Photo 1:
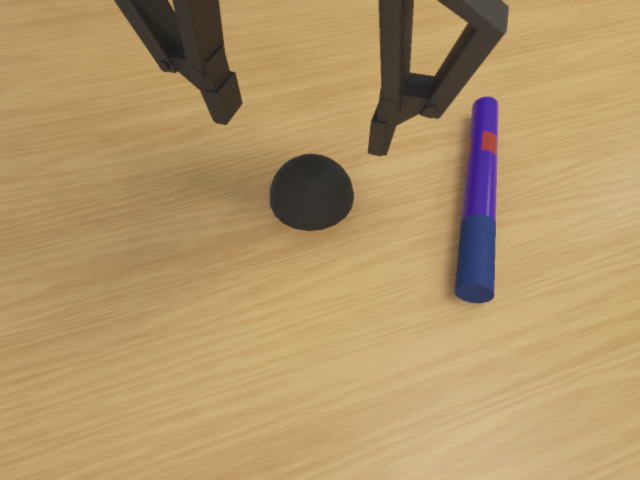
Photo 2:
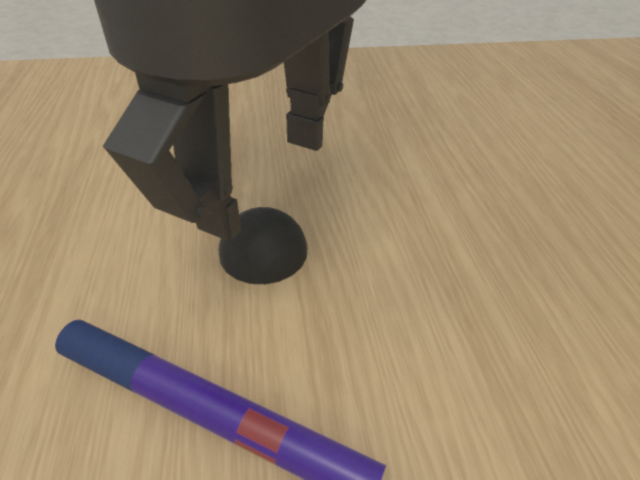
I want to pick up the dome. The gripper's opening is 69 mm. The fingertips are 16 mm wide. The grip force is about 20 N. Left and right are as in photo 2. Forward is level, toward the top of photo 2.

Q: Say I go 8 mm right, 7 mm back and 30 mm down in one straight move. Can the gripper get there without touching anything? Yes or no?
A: Yes
